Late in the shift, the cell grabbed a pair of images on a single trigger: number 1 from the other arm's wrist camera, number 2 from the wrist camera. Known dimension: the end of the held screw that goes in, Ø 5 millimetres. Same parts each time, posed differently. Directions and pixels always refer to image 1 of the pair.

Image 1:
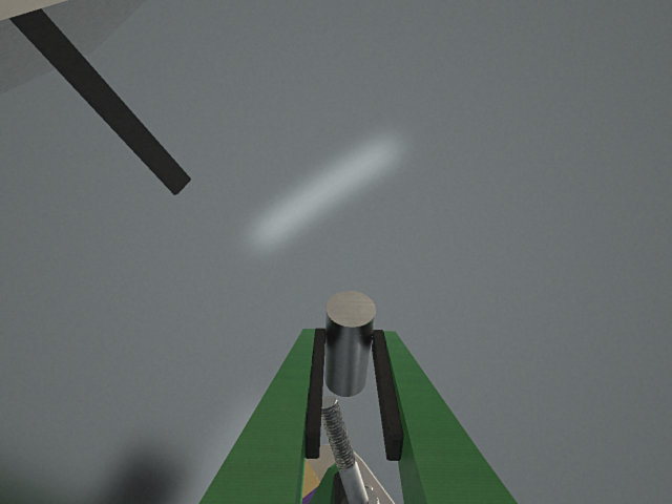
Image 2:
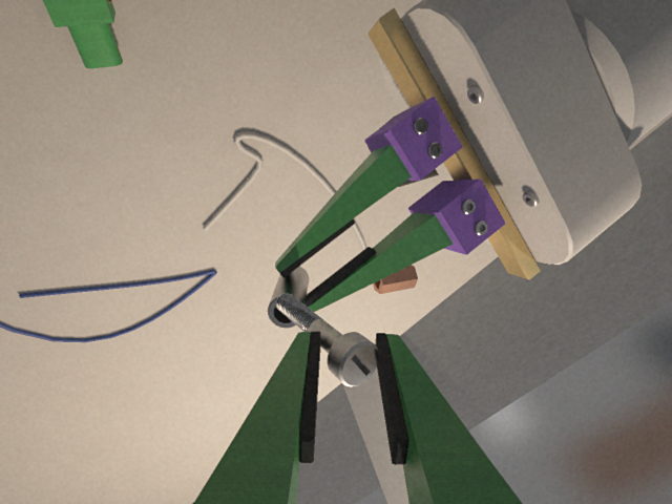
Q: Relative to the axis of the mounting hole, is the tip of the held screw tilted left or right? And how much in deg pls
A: 19° left

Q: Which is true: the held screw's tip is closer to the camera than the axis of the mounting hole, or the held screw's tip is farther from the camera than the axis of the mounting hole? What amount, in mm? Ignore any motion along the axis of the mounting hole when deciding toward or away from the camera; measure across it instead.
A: 4 mm closer

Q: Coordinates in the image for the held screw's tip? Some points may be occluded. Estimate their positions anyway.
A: (326, 401)

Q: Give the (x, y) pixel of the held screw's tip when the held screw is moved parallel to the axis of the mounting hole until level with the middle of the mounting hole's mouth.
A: (327, 391)

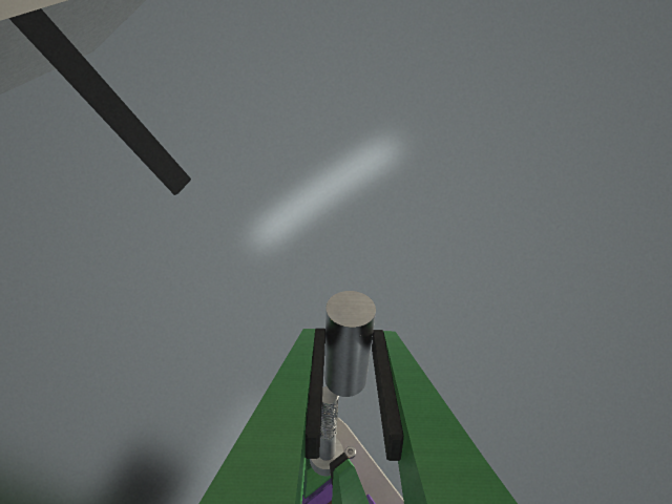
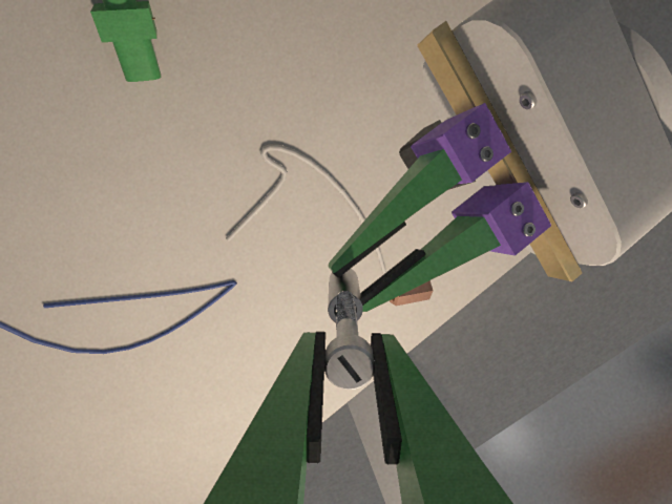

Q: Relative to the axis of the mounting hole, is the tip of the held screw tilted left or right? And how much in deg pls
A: 0°

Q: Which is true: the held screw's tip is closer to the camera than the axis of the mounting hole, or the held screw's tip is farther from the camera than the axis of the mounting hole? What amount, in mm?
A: 3 mm closer

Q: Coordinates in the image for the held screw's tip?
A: (328, 394)

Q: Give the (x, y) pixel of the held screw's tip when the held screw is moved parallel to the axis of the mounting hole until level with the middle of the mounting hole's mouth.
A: (328, 388)

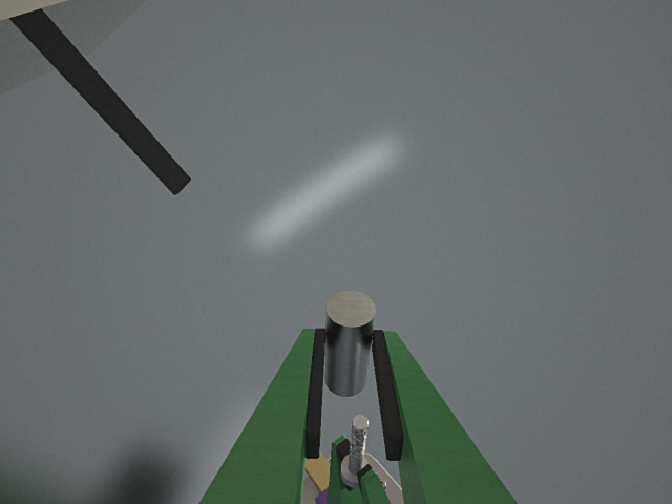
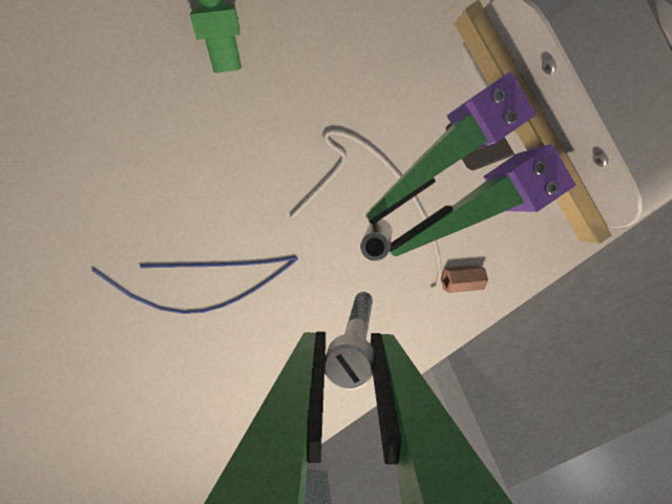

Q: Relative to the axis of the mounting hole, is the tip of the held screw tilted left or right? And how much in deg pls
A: 1° left

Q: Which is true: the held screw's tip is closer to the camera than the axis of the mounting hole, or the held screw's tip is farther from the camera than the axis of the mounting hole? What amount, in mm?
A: 5 mm farther

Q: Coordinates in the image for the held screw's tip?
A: (360, 422)

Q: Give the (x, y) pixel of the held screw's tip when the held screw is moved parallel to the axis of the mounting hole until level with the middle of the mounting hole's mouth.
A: (368, 363)
